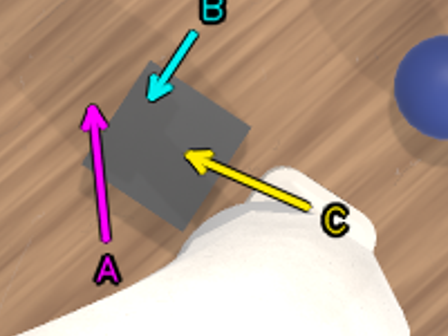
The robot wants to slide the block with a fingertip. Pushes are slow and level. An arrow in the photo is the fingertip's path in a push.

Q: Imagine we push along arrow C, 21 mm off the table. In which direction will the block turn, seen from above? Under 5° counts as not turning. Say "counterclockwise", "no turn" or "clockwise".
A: no turn
